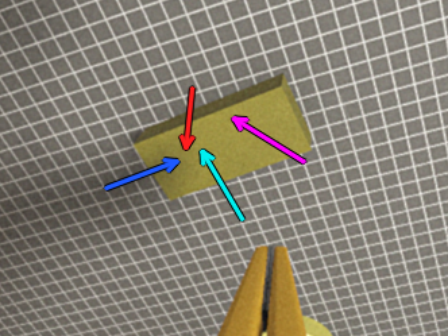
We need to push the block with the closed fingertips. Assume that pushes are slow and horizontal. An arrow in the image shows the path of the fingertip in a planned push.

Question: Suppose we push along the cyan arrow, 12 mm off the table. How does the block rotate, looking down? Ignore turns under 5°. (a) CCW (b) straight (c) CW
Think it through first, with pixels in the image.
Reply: The push goes from (242, 219) to (202, 151).
In the image, it goes mostly up.
The center of mass is at (225, 138).
The push's line passes left of the center of mass.
Pushing up, left of the center of mass, turns it clockwise.
Answer: c
